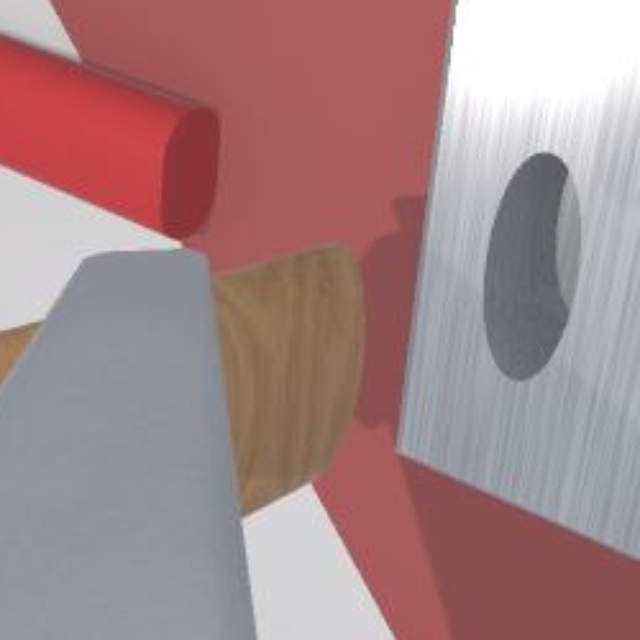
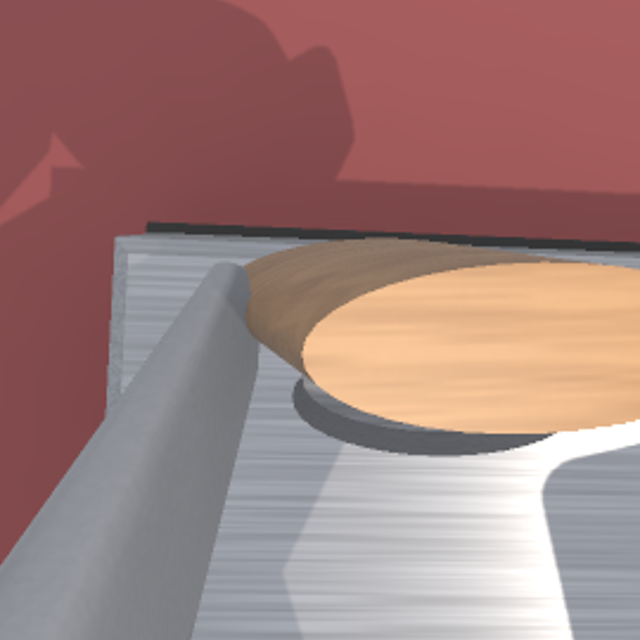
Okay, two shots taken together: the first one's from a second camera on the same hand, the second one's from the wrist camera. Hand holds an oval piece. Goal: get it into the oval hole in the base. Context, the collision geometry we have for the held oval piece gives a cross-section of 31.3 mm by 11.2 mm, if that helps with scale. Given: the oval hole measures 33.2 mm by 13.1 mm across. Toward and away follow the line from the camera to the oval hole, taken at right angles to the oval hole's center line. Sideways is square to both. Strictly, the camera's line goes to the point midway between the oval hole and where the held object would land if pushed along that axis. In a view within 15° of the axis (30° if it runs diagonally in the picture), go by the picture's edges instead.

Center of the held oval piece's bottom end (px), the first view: (321, 364)
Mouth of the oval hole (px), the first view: (530, 271)
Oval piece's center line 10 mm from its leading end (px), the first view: (275, 383)
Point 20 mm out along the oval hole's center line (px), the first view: (454, 326)
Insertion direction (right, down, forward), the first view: [0.57, -0.35, 0.74]
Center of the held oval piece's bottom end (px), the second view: (378, 294)
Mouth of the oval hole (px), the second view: (437, 399)
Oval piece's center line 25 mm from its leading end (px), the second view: (431, 311)
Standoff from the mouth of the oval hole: 28 mm
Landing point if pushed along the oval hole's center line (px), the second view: (380, 283)
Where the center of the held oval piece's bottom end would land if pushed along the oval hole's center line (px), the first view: (436, 287)
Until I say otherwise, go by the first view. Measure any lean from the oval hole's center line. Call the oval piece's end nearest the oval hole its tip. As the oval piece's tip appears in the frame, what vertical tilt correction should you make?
Tip tilted up
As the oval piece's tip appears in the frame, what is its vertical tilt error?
Tip tilted down
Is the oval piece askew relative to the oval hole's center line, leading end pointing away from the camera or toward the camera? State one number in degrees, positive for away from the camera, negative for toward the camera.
8
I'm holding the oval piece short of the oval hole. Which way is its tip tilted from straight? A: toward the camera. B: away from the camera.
B
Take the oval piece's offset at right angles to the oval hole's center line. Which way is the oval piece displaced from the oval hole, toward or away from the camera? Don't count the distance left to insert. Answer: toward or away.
away
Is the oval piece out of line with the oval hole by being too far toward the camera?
No
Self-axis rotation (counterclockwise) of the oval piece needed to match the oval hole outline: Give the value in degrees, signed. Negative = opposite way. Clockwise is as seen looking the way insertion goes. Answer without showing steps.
-3
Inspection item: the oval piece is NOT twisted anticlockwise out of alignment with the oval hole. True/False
False
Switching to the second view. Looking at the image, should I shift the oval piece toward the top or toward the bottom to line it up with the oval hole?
Shift it toward the bottom of the image.
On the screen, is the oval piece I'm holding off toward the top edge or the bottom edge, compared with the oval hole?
top
